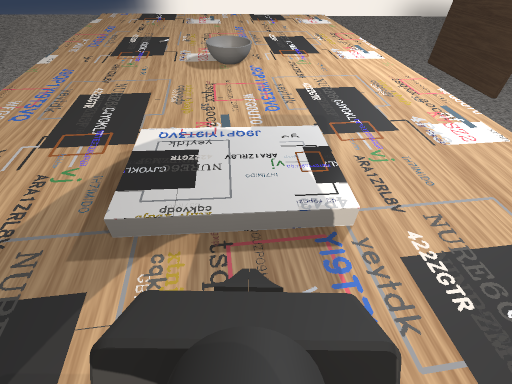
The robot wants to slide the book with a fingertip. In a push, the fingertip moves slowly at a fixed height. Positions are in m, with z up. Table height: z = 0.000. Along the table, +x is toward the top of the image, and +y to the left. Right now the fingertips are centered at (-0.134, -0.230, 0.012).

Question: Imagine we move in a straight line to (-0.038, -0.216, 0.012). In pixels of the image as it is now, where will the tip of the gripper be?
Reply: (235, 177)

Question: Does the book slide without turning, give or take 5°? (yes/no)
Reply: yes
